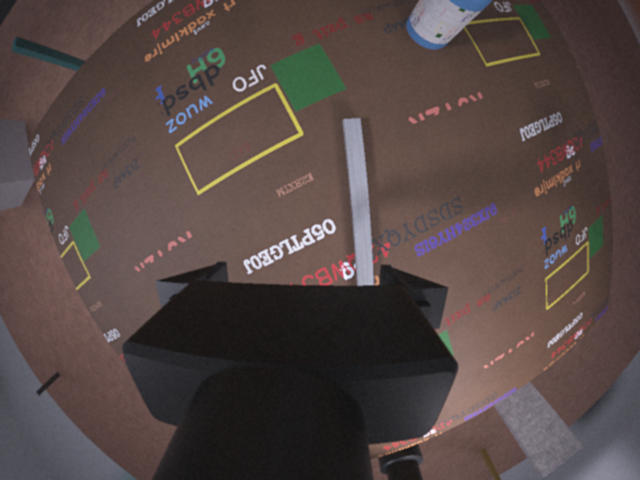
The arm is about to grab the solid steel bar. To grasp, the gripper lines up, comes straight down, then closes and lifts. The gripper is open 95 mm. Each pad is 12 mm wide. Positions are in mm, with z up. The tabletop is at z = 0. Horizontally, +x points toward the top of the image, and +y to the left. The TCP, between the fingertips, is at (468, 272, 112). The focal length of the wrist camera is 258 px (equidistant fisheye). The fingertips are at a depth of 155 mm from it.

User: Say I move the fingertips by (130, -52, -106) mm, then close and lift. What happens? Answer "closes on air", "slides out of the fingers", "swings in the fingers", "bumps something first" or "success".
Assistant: closes on air

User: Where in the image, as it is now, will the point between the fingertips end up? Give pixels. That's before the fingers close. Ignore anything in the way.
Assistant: (362, 108)

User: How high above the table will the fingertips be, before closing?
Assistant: 6 mm

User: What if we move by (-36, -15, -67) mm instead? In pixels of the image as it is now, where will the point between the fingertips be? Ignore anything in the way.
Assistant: (324, 285)

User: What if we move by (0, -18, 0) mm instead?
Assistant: (332, 275)

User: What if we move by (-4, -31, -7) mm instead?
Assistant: (351, 276)

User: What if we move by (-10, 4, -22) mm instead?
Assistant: (299, 277)
